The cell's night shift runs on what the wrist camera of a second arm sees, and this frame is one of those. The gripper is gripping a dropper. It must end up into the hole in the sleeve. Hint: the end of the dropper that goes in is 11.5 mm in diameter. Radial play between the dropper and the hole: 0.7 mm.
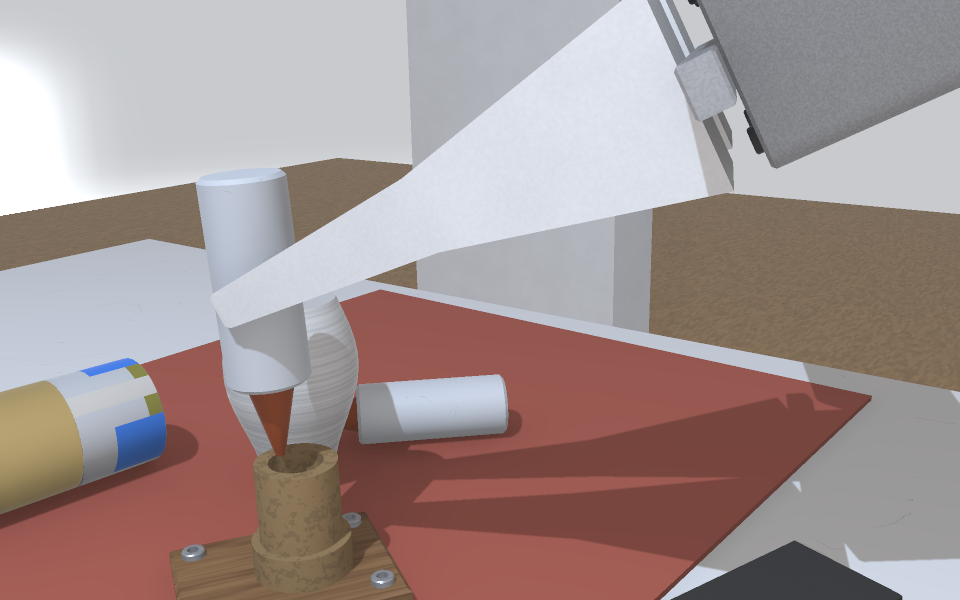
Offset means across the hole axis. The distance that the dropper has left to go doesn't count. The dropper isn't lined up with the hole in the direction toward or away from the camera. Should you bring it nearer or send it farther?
Nearer
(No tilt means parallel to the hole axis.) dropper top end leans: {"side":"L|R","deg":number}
{"side":"L","deg":3}
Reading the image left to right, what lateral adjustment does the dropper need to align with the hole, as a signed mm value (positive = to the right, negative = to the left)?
+3.3 mm
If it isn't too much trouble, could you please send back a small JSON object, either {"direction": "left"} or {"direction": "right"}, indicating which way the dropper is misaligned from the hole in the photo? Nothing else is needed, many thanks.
{"direction": "left"}
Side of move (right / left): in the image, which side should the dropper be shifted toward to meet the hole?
Right
